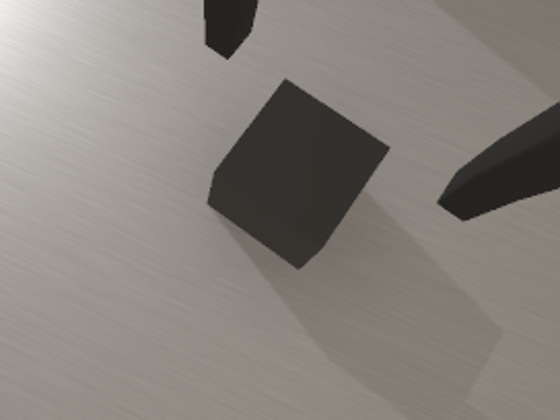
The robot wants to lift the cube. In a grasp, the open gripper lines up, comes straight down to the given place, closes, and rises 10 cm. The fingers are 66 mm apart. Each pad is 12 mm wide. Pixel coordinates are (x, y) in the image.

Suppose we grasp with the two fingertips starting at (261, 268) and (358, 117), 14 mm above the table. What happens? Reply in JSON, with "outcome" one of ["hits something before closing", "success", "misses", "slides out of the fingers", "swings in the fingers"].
{"outcome": "success"}
